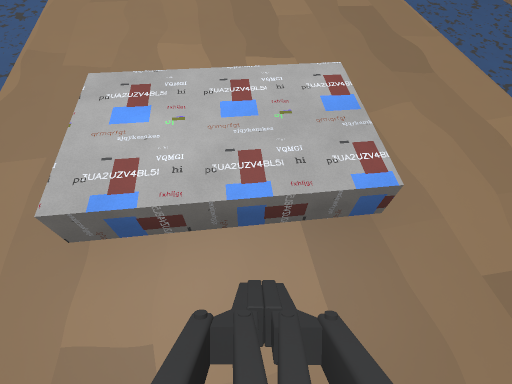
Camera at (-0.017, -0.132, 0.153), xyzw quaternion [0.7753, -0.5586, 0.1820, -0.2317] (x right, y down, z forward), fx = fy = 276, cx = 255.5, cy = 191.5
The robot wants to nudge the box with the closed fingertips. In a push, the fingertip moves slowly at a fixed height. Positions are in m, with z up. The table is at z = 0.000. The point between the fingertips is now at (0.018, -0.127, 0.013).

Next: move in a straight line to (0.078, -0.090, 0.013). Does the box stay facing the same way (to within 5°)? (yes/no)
yes

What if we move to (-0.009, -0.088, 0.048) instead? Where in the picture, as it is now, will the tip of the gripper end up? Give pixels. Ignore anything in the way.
(138, 309)
